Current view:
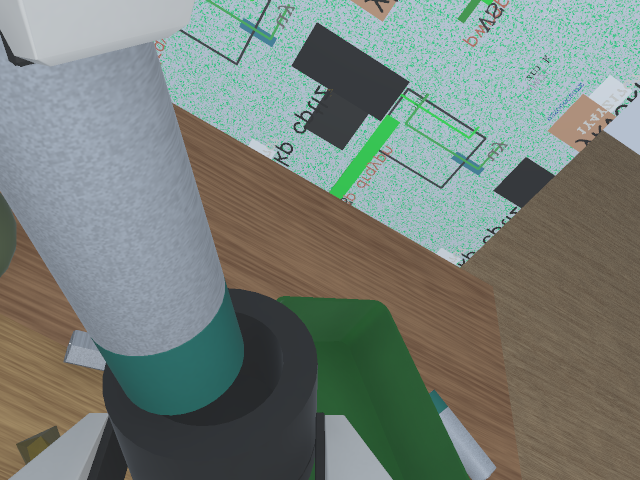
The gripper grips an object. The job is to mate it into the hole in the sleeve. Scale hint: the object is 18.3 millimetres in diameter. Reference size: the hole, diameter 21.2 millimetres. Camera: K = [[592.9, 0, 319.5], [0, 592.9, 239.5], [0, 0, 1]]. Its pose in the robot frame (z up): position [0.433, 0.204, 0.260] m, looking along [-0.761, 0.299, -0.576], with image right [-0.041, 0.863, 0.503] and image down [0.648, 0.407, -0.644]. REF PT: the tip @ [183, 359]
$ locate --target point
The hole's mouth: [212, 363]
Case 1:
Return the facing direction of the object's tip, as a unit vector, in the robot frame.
[-0.10, 0.56, -0.82]
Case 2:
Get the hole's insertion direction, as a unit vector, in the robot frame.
[0.00, 0.49, -0.87]
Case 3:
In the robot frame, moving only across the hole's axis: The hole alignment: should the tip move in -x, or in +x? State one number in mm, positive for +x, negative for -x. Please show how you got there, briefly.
Move right ≈ 4.0 mm, along [-0.33, 0.82, 0.46]
Move away from the camera ≈ -0.9 mm, along [-0.94, -0.29, -0.16]
x: 4.0 × -0.33 + -0.9 × -0.94 = -0.5 mm
=> -0.5
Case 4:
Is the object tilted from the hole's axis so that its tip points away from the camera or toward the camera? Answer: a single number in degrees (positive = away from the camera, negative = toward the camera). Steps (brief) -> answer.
Tip at [183, 359]
30 mm back along its center line: [117, 210]
If it were straight, that would be at [148, 194]
The difference has a component of 9.7 px toward the camera
At about 5.16 px/mm, that's 9.7 / 5.16 = 1.9 mm
Its tail end leans asin(1.9 / 30) = 4° that way, so its tip points away from the camera
=> 4
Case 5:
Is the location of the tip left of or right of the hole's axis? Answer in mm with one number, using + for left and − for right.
4.0
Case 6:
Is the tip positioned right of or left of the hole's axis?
Left
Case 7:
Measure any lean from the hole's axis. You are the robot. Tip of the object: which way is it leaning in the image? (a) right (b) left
a
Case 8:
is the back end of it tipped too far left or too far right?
left
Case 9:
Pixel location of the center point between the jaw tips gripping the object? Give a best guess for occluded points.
[27, 37]
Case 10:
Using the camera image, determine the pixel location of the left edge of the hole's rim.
[139, 379]
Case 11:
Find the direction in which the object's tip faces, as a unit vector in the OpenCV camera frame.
[0.08, 0.69, 0.72]
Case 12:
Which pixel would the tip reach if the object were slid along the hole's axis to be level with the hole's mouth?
[184, 364]
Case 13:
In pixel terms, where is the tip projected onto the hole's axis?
[211, 357]
